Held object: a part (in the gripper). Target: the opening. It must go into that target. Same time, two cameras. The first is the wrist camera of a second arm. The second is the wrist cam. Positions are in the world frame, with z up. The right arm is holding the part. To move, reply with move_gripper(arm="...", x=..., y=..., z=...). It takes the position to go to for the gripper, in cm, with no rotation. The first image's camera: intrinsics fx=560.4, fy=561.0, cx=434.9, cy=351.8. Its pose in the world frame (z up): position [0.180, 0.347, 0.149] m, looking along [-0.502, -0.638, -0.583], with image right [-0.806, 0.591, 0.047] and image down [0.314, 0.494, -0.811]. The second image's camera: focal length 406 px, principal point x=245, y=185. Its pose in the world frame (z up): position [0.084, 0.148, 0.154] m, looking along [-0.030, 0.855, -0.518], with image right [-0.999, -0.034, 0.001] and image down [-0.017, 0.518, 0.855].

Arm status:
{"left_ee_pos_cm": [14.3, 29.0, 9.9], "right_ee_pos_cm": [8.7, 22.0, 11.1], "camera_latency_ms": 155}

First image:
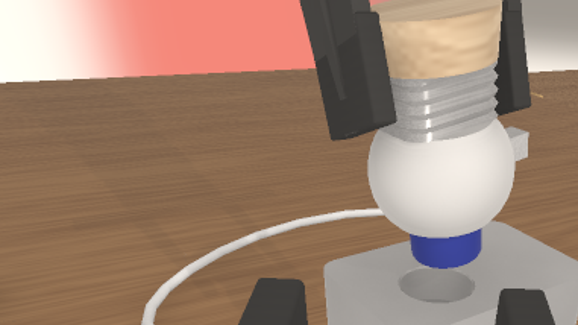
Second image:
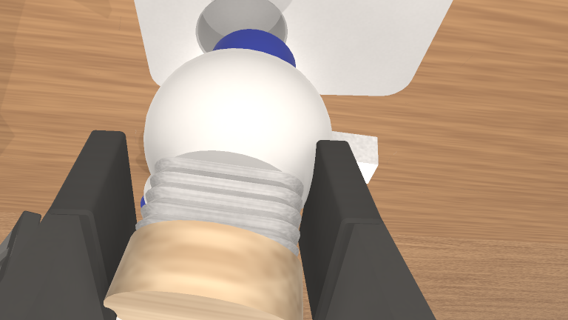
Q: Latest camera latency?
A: 155 ms
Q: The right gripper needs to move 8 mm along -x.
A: move_gripper(arm="right", x=7.9, y=22.0, z=11.1)
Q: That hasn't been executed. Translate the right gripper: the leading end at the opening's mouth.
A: move_gripper(arm="right", x=9.0, y=22.0, z=10.0)
